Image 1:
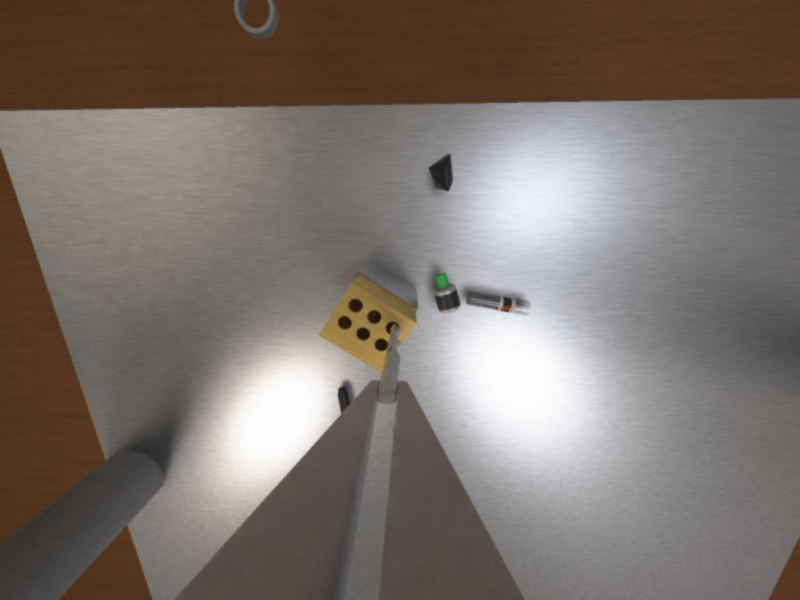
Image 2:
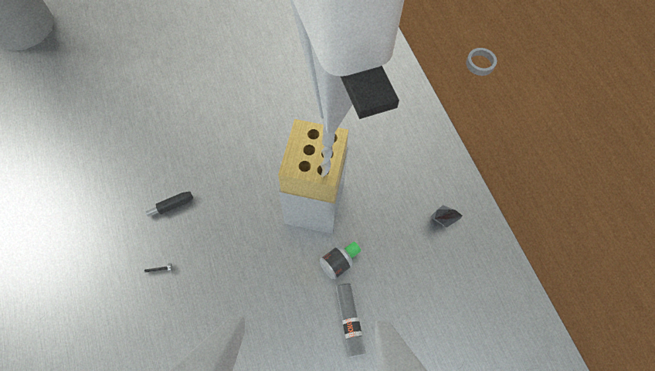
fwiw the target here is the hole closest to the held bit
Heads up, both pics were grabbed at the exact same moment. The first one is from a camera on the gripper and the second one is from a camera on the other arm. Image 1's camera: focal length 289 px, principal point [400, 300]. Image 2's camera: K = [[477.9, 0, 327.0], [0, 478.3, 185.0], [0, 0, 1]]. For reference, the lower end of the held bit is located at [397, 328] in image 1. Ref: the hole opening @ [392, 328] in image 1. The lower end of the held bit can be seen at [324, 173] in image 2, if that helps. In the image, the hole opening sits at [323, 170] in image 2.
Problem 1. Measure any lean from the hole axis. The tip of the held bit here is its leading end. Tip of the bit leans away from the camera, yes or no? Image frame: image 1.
Yes

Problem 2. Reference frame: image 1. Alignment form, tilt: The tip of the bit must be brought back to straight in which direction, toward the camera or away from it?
The tip must be brought back 2° toward the camera.
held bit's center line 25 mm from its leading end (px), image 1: [394, 343]
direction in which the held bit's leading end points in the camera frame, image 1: [0.04, -0.23, 0.97]
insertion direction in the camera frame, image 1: [0.04, -0.27, 0.96]
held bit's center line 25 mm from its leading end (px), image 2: [326, 156]
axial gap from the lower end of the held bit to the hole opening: 0.3 mm
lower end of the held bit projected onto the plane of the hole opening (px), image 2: [324, 173]
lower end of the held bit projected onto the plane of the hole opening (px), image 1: [397, 328]

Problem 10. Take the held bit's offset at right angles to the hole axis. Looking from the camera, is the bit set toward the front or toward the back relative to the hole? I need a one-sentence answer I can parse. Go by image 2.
It is set toward the front.
